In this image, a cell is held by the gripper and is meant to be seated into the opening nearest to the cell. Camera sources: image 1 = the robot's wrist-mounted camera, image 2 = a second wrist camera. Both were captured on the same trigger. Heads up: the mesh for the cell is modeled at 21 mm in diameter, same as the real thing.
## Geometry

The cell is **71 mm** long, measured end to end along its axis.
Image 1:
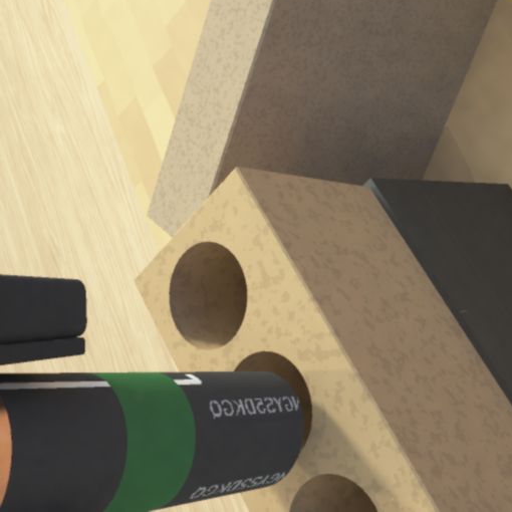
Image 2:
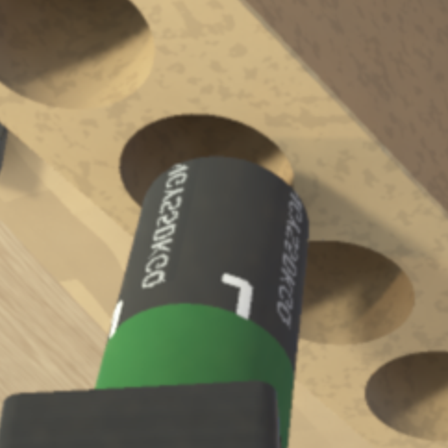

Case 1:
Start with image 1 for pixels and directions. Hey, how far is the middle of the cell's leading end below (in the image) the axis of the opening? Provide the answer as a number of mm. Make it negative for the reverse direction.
3.3
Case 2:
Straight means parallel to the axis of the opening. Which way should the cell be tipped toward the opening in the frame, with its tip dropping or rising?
rising
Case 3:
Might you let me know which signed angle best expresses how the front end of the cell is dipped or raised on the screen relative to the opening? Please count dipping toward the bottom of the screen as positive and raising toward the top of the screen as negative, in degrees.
+7.1°
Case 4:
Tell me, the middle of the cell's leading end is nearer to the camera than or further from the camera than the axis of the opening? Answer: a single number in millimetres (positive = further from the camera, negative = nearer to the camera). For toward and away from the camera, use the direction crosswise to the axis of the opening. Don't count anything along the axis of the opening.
-2.1
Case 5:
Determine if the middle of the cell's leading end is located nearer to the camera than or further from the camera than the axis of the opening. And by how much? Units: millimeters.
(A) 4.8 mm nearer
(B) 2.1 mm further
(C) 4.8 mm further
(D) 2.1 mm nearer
D
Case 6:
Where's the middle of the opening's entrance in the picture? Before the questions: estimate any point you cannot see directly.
[267, 408]
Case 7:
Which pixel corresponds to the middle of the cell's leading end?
[260, 428]
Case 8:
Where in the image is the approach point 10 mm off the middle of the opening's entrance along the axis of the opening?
[227, 418]
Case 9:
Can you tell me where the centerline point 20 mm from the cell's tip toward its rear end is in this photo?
[172, 437]
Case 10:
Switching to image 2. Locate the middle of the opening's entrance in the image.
[205, 176]
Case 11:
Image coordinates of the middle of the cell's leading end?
[225, 220]
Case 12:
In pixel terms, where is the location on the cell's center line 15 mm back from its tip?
[209, 308]
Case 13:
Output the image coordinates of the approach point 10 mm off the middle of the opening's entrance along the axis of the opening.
[195, 238]
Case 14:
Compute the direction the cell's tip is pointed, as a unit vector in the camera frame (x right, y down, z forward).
[0.12, -0.52, 0.85]
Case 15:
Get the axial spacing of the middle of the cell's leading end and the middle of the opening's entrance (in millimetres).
4.8
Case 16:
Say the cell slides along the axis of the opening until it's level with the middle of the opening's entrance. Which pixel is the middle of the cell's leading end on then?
[229, 191]
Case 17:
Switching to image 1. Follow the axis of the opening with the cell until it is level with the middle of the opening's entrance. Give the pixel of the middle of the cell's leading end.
[278, 423]
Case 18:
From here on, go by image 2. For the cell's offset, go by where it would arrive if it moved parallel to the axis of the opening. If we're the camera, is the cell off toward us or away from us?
away from us
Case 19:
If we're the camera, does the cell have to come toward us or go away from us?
toward us
